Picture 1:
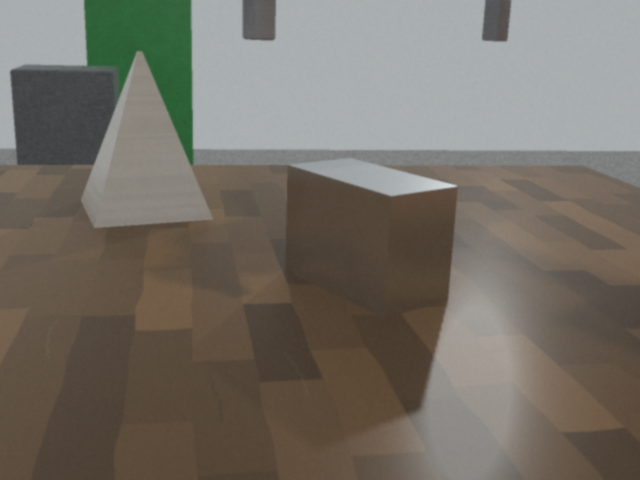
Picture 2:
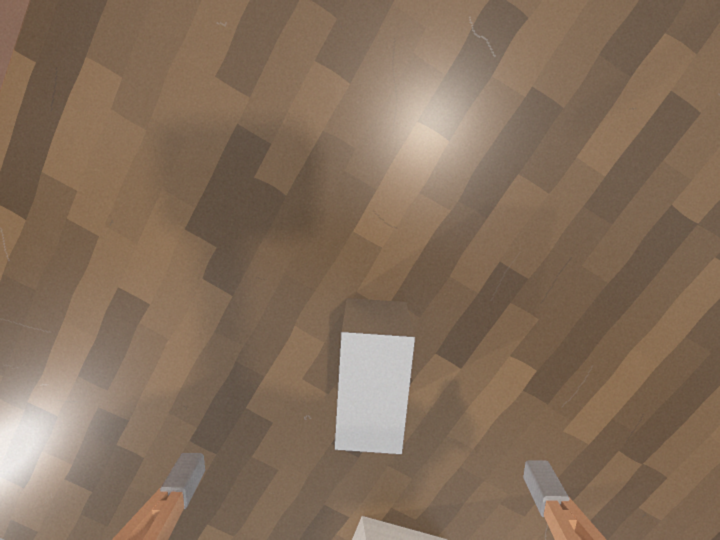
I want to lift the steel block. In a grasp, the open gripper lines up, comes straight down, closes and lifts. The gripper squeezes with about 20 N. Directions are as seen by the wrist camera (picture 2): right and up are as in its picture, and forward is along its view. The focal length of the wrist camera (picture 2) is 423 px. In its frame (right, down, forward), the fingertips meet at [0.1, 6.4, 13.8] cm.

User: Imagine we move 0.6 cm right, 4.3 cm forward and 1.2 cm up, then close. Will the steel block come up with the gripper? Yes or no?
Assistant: No

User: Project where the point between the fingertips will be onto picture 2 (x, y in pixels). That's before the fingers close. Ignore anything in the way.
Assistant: [377, 392]

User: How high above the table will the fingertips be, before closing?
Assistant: 4.5 cm

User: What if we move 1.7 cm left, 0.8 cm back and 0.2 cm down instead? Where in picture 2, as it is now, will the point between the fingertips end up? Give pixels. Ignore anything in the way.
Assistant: [307, 483]

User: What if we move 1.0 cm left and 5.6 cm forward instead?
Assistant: [341, 408]

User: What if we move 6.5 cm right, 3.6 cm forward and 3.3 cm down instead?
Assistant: [520, 506]

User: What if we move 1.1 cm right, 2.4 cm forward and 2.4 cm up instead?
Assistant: [391, 372]
